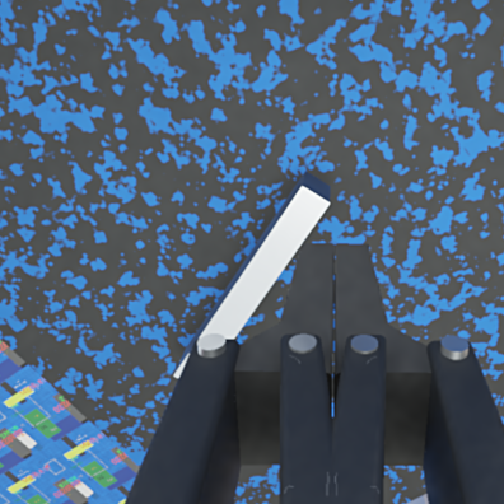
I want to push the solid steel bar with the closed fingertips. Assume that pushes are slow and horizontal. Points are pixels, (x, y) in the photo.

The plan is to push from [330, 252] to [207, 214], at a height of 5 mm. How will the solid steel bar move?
It slides, and turns counterclockwise by about 45° (seen from above).

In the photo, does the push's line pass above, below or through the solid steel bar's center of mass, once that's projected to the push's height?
Above it

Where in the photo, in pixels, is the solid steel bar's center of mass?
[250, 282]

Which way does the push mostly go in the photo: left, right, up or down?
left
